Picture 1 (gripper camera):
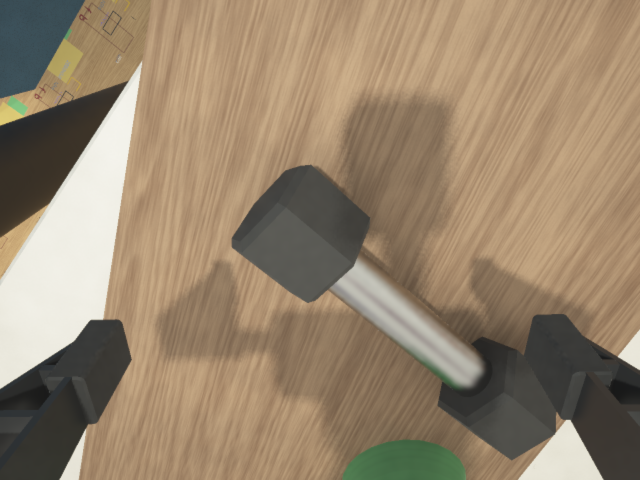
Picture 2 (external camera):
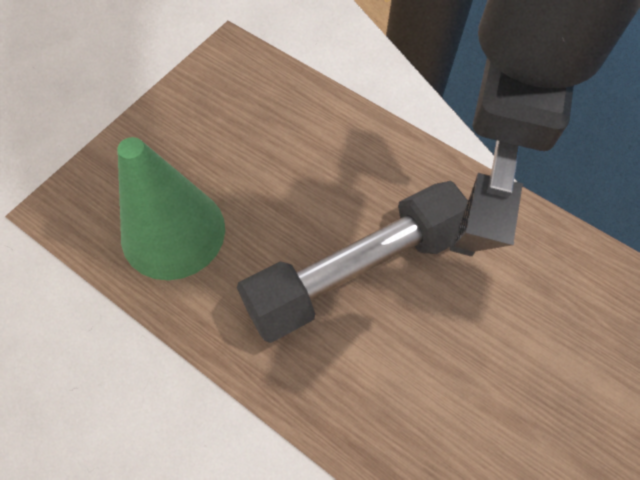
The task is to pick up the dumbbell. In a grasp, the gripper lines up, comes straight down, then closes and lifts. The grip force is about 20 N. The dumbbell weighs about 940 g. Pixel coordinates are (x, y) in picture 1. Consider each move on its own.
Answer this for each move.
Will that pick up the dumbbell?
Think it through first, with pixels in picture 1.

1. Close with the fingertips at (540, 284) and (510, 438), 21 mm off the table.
Way in: clear.
The fingers overlap it by 25 mm from their tips.
They meet a corner or a slope.
That's too steep for friction to hold.
Answer: No

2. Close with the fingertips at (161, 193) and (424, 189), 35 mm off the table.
Way in: clear.
The fingers overlap it by 10 mm from their tips.
They meet a corner or a slope.
That's too steep for friction to hold.
Answer: No
